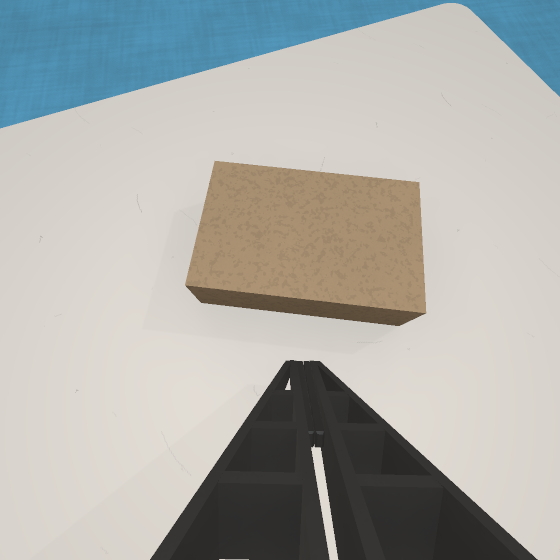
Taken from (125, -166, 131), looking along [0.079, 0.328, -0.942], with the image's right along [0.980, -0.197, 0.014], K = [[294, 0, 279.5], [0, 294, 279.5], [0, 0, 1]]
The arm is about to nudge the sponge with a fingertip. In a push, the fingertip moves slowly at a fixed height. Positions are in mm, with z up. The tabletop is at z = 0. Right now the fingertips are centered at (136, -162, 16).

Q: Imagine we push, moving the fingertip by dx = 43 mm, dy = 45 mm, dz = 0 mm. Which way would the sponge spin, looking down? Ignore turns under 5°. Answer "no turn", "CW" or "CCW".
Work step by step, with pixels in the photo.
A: The push goes from (302, 366) to (376, 241).
In the photo, it goes mostly up.
The center of mass is at (307, 244). Projected to the push's height, it's at (308, 240).
The push's line passes right of the center of mass.
Pushing up, right of the center of mass, turns it counterclockwise.
Answer: CCW

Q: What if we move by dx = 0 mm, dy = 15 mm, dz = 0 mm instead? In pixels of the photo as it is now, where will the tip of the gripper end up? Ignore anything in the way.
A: (294, 326)
